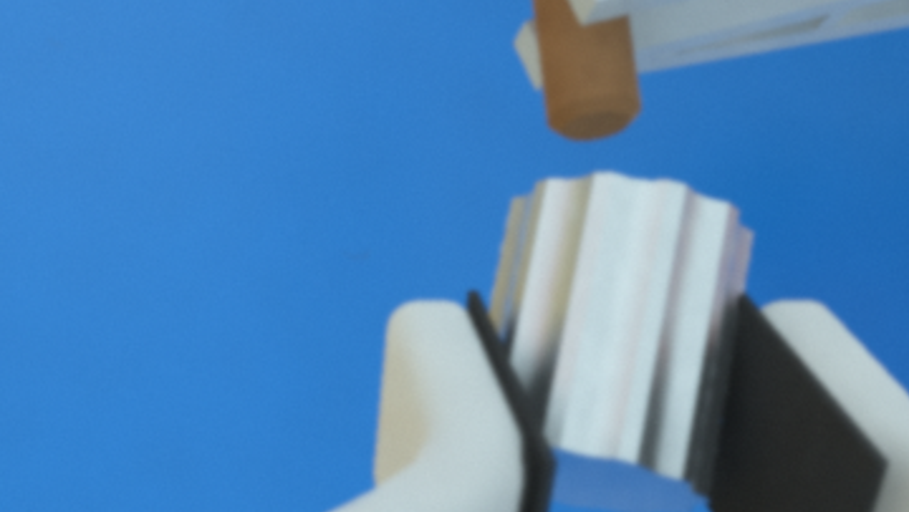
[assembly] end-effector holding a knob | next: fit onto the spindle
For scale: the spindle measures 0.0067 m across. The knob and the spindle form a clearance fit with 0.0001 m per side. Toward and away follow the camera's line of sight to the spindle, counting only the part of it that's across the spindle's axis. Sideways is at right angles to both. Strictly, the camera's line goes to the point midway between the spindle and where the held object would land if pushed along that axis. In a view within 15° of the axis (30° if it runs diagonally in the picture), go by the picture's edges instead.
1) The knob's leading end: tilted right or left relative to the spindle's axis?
Right
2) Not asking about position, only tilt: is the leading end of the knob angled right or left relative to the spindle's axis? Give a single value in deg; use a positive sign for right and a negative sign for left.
16
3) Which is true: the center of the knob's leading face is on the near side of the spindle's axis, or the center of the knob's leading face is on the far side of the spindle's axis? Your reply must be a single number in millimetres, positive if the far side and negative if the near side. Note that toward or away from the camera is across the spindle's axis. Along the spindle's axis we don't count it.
3.0
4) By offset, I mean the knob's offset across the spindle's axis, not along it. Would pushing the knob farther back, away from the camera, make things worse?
Yes
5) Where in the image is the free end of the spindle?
(595, 126)
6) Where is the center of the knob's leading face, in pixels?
(627, 224)
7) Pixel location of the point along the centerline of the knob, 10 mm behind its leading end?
(603, 351)
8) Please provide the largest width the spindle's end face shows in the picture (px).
71 px
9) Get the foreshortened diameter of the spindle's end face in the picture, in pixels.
27 px
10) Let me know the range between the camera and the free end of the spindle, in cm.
11.1 cm
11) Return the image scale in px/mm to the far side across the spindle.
5.5
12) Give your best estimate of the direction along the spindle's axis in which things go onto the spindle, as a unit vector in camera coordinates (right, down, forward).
[-0.05, -0.97, 0.23]
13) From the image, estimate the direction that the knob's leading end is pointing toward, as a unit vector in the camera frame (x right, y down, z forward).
[0.24, -0.95, 0.20]
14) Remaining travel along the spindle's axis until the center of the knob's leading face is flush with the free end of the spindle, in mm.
6.9 mm
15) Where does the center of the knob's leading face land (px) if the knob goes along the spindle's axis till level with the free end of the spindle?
(616, 138)
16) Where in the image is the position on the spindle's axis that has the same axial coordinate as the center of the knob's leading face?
(606, 214)
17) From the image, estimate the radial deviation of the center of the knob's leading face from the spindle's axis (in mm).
3.3 mm
